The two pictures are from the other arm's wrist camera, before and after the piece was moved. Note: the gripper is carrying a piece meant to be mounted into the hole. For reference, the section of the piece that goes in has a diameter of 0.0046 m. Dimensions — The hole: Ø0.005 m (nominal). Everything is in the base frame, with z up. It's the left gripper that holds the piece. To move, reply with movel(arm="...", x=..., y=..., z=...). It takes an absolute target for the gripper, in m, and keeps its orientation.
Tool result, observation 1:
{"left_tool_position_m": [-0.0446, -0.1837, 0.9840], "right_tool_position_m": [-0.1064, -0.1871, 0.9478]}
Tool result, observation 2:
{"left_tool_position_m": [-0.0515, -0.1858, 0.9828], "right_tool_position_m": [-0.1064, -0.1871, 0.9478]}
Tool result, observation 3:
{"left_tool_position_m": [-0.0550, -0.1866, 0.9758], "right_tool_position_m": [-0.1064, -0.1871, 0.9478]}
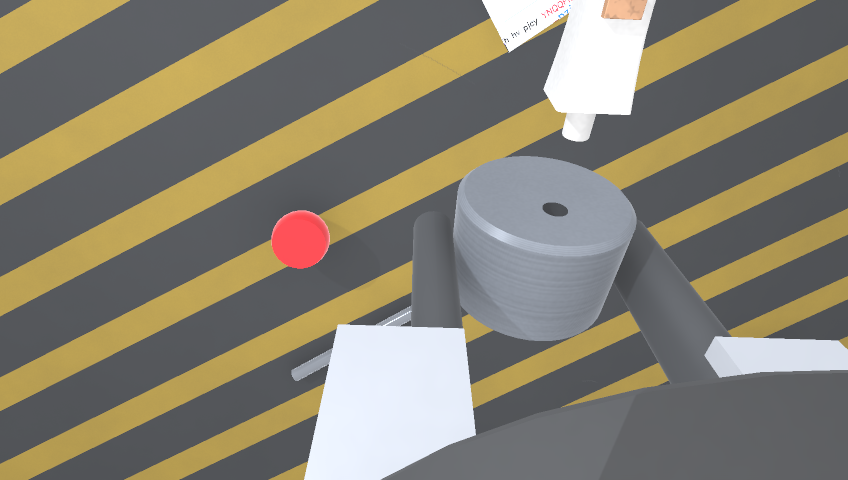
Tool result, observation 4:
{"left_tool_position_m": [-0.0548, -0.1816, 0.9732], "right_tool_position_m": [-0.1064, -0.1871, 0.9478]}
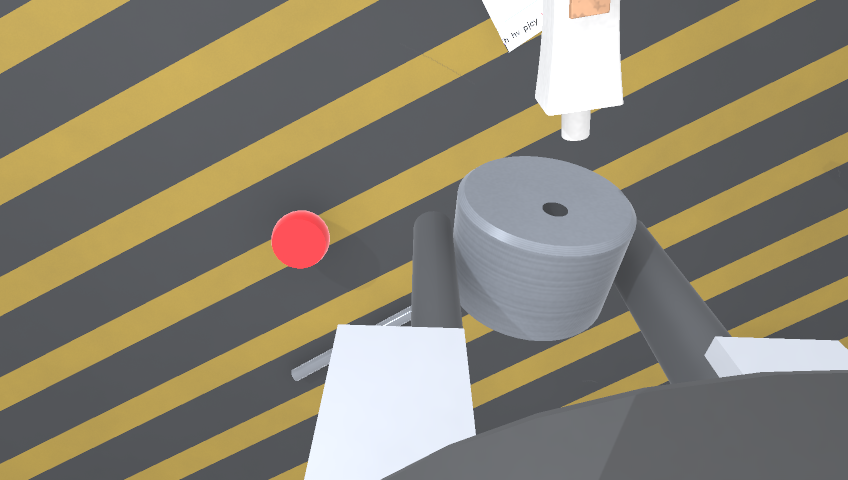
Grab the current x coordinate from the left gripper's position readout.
-0.0548 m
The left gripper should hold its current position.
movel(arm="left", x=-0.0548, y=-0.1816, z=0.9732)
